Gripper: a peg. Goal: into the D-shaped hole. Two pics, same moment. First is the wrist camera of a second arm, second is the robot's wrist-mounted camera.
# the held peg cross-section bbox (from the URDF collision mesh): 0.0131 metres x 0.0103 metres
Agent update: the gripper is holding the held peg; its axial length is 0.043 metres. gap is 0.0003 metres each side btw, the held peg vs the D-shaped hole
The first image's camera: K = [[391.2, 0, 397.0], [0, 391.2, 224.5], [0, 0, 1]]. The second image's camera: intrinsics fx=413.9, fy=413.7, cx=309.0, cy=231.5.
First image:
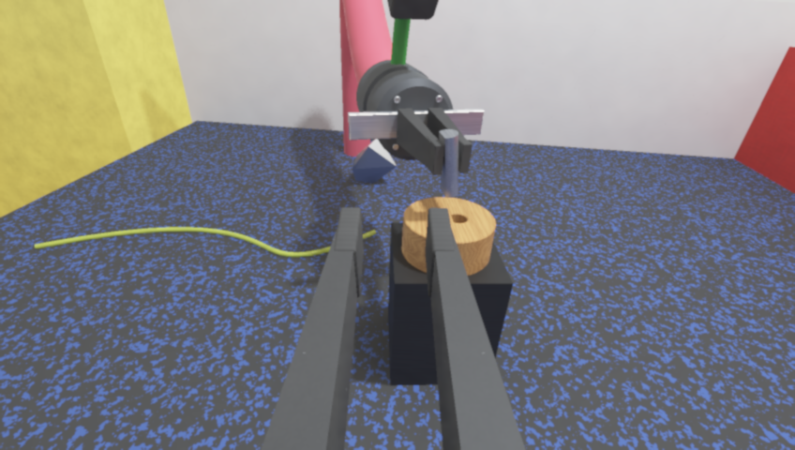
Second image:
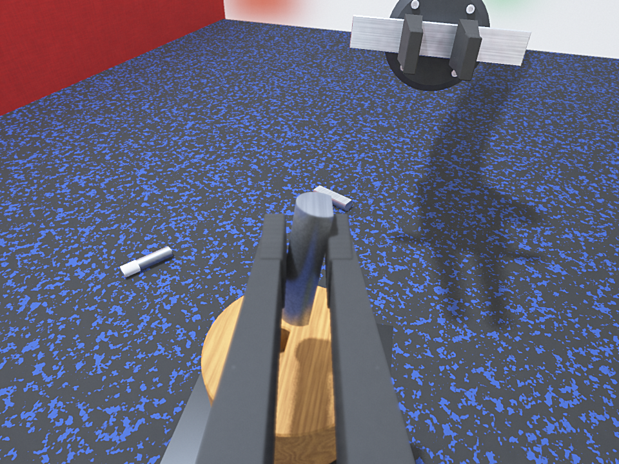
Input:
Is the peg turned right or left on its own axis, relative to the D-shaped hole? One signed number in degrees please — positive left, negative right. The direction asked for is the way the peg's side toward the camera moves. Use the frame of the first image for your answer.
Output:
-11
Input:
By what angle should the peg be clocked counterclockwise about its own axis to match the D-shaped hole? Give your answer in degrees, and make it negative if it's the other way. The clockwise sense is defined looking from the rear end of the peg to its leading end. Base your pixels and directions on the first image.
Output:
-11
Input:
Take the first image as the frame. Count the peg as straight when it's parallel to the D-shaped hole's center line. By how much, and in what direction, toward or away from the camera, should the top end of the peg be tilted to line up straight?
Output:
7° away from the camera
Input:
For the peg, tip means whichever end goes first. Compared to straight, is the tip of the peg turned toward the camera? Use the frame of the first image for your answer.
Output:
No
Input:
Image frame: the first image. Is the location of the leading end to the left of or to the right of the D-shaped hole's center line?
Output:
Left
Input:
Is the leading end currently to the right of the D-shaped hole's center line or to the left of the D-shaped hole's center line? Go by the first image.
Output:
Left
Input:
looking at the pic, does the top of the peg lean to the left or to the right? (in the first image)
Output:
left
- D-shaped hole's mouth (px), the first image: (457, 218)
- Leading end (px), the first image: (448, 192)
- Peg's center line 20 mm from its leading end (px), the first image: (448, 166)
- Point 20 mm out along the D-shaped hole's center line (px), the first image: (461, 192)
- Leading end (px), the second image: (297, 311)
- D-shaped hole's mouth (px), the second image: (276, 341)
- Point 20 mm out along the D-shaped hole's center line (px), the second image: (273, 305)
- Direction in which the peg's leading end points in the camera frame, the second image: [-0.16, 0.81, 0.57]
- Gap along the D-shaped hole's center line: 19.5 mm
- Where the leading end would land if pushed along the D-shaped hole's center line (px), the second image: (298, 346)
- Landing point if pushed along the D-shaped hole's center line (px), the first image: (445, 217)
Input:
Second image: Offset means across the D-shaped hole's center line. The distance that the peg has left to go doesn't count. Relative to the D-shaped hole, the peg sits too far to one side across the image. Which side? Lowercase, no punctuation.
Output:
right
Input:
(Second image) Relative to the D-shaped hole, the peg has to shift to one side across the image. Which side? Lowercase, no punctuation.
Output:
left
